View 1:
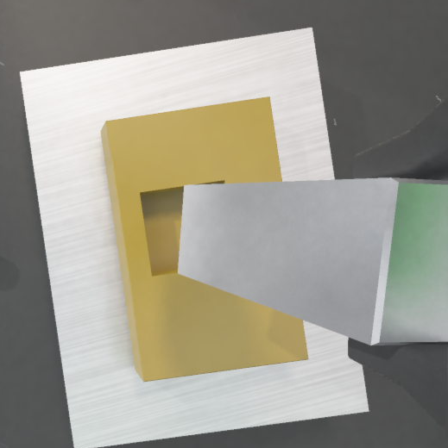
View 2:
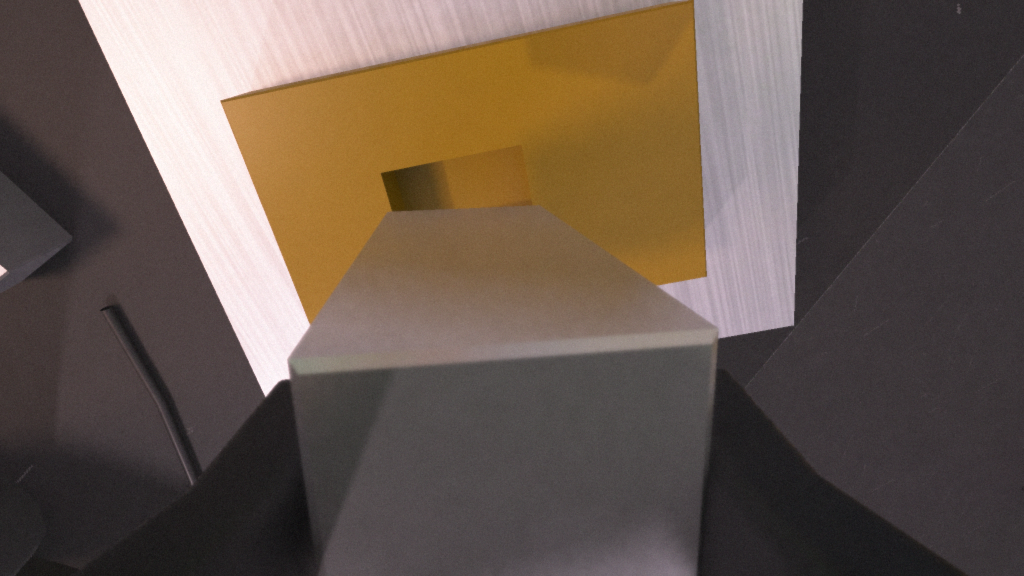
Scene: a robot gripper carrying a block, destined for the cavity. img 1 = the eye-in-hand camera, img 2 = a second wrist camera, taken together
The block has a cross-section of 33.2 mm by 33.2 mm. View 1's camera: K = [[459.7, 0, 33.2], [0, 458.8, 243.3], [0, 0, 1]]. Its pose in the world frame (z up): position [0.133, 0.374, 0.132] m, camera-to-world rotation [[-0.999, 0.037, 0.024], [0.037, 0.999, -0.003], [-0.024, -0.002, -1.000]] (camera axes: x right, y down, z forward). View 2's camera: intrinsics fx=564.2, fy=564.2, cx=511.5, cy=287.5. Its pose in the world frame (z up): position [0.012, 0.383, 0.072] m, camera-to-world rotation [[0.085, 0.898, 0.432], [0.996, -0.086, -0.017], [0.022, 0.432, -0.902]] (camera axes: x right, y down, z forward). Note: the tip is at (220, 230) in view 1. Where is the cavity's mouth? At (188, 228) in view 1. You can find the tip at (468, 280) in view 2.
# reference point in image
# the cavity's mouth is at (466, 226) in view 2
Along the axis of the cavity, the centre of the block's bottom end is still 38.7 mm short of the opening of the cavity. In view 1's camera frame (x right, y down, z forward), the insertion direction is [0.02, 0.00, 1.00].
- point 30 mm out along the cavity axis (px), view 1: (211, 225)
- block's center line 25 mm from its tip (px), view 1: (262, 236)
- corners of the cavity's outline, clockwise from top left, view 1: (139, 192), (224, 180), (236, 264), (151, 276)
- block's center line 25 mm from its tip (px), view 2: (474, 314)
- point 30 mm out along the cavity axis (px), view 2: (460, 267)
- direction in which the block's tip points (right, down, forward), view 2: [-0.12, -0.26, 0.96]
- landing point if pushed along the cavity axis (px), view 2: (474, 224)
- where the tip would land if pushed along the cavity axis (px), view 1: (188, 233)
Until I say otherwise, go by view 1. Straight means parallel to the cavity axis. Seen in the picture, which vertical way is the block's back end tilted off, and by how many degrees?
Down, 7°
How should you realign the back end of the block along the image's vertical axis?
Tilt it up
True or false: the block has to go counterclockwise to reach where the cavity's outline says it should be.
True.
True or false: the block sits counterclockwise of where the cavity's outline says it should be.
False.
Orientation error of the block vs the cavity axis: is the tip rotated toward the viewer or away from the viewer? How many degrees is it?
10° toward
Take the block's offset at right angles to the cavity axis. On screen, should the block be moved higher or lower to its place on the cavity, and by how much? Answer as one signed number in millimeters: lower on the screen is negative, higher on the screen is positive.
+2.3 mm
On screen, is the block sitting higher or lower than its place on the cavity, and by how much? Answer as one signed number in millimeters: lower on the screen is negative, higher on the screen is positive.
-2.3 mm
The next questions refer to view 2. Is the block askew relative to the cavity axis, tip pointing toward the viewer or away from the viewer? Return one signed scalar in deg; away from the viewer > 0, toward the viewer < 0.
11
